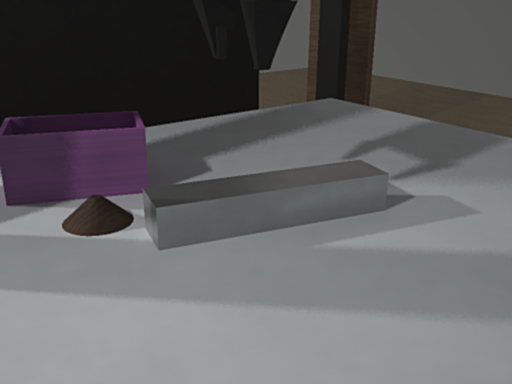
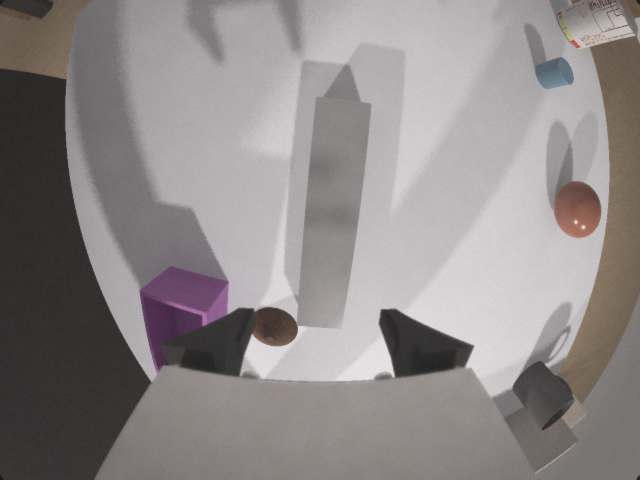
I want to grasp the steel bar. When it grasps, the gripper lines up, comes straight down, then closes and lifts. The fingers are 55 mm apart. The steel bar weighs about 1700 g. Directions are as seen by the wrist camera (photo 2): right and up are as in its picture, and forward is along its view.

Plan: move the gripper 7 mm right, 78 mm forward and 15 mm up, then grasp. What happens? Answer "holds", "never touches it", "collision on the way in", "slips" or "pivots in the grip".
never touches it

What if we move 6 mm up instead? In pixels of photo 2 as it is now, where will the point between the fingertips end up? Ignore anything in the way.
(317, 303)

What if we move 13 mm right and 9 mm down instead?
(347, 336)

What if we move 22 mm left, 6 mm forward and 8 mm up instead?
(269, 295)

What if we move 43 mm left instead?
(223, 313)

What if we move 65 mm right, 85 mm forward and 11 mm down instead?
(399, 295)

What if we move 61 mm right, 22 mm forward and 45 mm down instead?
(419, 370)

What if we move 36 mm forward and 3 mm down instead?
(318, 304)

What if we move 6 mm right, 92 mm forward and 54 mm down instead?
(325, 343)
